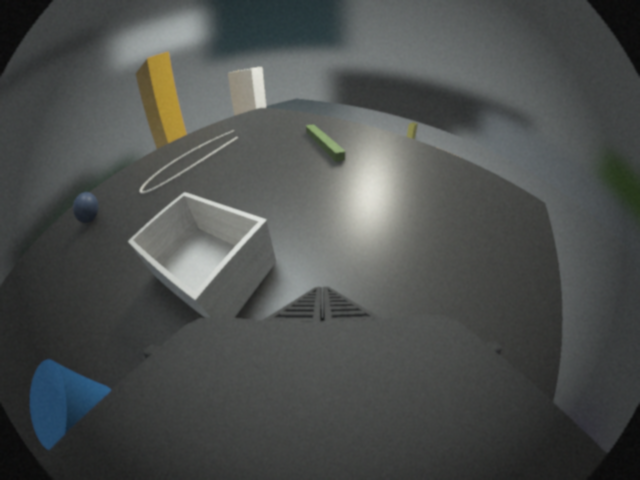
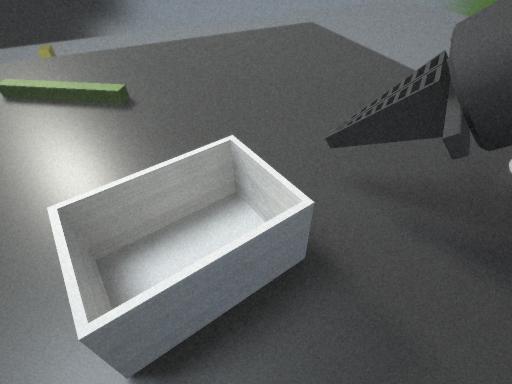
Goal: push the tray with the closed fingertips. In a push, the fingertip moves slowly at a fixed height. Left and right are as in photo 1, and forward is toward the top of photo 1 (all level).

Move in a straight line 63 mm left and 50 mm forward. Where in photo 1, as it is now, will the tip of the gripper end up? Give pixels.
(241, 236)

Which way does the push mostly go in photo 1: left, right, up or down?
left

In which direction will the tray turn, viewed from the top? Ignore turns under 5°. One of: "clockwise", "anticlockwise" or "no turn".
anticlockwise

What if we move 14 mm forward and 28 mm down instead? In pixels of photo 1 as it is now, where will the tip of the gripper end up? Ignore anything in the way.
(321, 295)

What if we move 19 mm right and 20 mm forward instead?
(349, 266)

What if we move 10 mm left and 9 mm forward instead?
(306, 280)

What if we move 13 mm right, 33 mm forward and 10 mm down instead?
(339, 260)

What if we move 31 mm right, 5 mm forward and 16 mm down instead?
(368, 297)
